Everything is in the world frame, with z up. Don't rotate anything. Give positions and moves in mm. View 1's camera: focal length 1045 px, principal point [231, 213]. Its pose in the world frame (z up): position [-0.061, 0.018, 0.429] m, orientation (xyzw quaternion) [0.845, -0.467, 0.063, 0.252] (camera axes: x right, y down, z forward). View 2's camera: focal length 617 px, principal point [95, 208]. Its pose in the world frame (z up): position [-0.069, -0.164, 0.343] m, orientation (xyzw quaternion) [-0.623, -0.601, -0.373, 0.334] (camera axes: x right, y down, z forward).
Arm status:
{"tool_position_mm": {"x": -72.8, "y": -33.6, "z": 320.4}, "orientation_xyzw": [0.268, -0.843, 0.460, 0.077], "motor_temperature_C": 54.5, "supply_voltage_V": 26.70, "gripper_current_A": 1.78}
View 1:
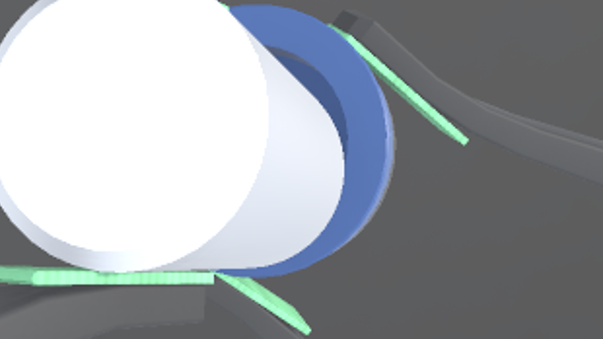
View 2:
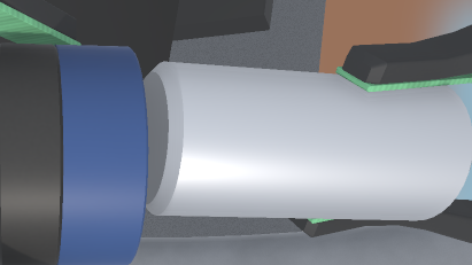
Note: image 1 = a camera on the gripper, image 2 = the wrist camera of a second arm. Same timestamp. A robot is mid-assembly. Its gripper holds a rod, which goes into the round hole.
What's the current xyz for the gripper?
{"x": -72.8, "y": -33.6, "z": 320.4}
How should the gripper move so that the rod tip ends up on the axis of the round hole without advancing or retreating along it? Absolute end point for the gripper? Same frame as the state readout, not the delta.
{"x": -69.3, "y": -31.3, "z": 318.6}
